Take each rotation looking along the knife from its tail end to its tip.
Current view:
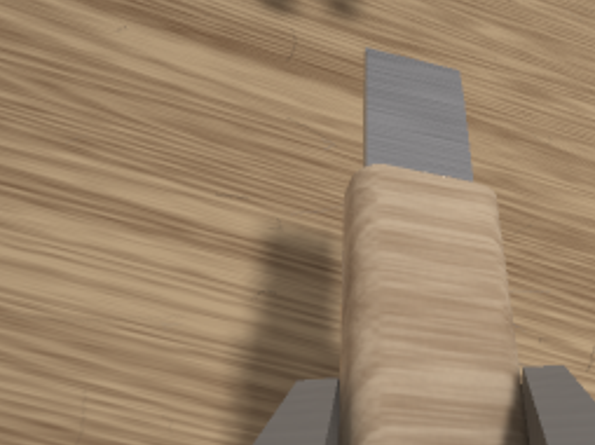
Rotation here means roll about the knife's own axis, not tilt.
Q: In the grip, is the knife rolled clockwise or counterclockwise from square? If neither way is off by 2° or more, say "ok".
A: clockwise
